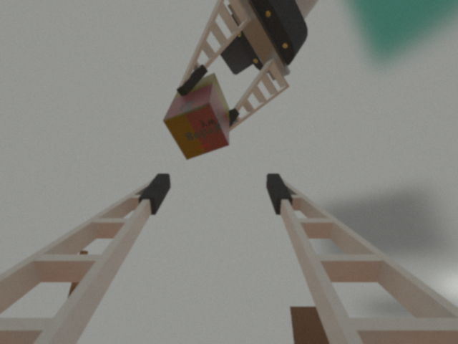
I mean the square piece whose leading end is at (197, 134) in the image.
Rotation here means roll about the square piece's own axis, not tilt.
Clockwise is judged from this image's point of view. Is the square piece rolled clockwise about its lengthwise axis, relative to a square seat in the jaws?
Yes

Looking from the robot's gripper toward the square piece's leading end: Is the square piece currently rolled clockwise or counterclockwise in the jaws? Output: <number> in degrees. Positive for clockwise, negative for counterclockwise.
-14.4
